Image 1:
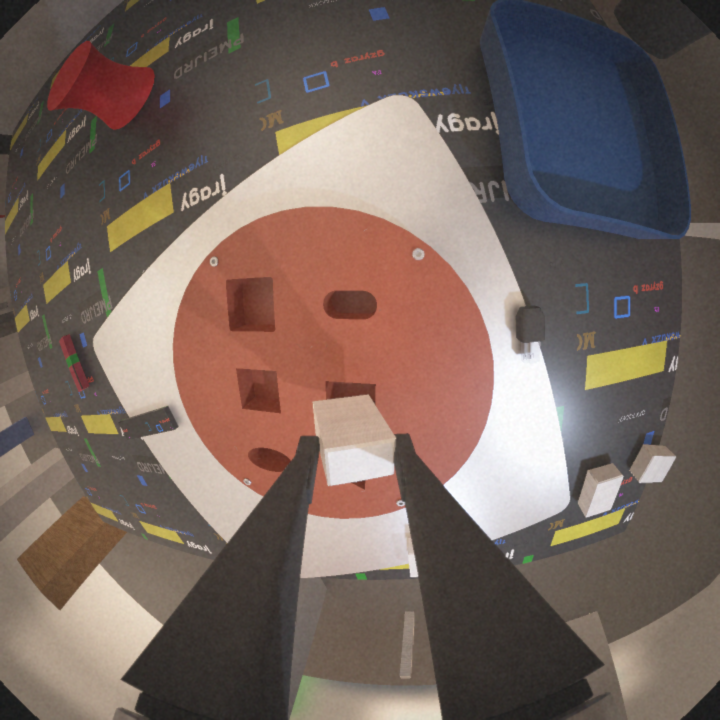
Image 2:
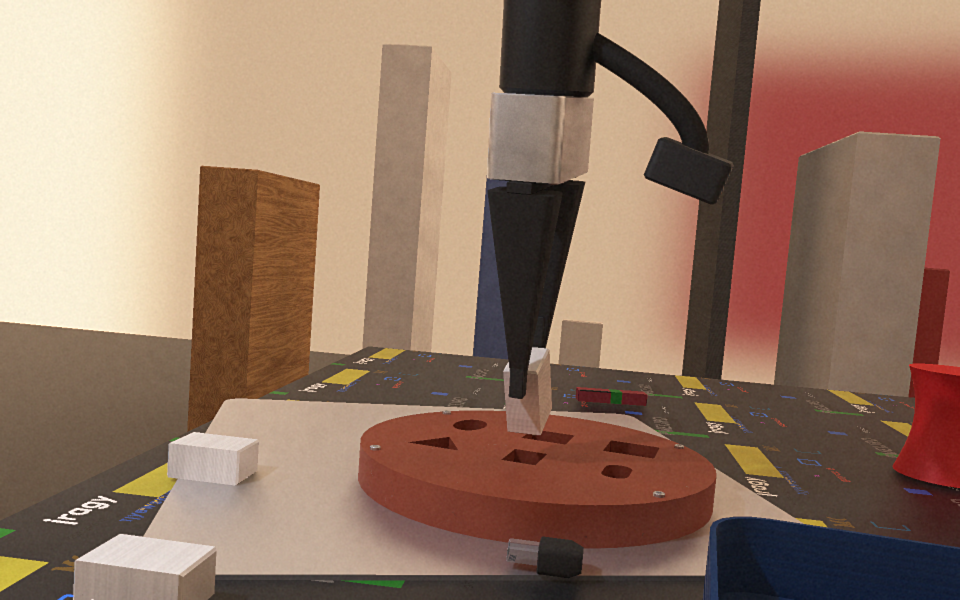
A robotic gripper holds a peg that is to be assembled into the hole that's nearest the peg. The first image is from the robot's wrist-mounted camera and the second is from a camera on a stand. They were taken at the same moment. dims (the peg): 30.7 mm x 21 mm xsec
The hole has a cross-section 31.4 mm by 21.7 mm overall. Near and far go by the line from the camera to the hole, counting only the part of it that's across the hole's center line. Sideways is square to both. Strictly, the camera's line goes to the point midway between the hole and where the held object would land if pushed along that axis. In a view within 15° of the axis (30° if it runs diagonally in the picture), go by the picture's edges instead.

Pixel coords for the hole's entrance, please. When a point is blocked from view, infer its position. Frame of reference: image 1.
[350, 398]
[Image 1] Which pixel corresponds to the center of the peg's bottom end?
[341, 413]
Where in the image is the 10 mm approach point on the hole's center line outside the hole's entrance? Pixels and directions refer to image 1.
[347, 405]
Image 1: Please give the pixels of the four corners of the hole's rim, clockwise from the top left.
[325, 381], [375, 384], [374, 415], [326, 411]
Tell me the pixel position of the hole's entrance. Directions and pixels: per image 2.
[524, 456]
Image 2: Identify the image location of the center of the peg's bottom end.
[530, 421]
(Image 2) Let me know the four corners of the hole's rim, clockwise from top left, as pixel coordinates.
[501, 459], [515, 448], [547, 454], [535, 465]
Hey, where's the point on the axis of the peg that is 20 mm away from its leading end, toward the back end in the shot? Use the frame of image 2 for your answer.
[528, 394]
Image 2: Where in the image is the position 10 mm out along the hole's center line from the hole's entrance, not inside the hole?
[526, 441]
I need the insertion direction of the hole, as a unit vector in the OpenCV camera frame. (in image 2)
[-0.08, 0.99, 0.09]
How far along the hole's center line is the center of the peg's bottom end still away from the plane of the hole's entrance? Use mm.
22.8 mm
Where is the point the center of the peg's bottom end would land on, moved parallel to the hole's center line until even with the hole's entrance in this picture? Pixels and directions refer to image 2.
[527, 456]
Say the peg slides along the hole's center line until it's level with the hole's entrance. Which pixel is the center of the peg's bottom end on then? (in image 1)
[348, 396]
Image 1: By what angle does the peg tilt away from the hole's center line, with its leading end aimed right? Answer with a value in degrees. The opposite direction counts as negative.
-22
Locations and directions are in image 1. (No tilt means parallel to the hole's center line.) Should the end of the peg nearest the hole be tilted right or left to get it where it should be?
right
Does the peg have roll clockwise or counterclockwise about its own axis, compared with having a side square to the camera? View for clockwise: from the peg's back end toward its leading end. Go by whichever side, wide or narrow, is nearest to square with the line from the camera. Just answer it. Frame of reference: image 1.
Clockwise
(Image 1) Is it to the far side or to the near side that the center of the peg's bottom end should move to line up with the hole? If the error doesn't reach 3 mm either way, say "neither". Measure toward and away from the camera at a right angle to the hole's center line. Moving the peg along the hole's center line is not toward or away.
neither
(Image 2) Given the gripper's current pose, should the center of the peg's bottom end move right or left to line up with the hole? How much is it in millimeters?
1.5 mm left
